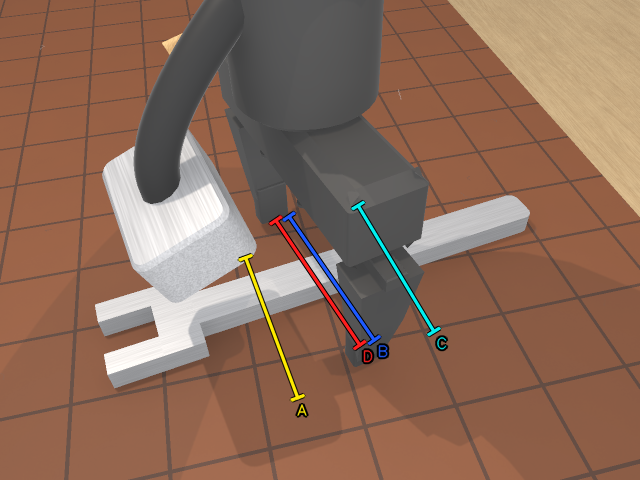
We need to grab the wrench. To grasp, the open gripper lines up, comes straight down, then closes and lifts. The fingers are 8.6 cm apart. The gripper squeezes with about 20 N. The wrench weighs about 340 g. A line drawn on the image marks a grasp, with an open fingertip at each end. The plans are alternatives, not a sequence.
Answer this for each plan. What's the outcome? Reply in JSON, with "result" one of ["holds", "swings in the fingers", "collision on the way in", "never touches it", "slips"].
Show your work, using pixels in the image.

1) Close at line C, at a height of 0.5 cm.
Open fingertips: (358, 205) and (433, 331)
Way in: clear.
The fingers overlap it by 0.5 cm from their tips.
Width at the pads: 1.7 cm
Once gripped, the pads press on it head-on.
Weight: about 340 g
Center of mass: (312, 278), 3.9 cm horizontally from the middle of where it's gripped
The pads can hold that.
Answer: {"result": "holds"}

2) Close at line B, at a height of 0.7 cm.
Open fingertips: (289, 216) and (374, 340)
Way in: clear.
The fingers overlap it by 0.3 cm from their tips.
Width at the pads: 1.8 cm
Once gripped, the pads press on it head-on.
Weight: about 340 g
Center of mass: (312, 278), 0.8 cm horizontally from the middle of where it's gripped
The pads can hold that.
Answer: {"result": "holds"}
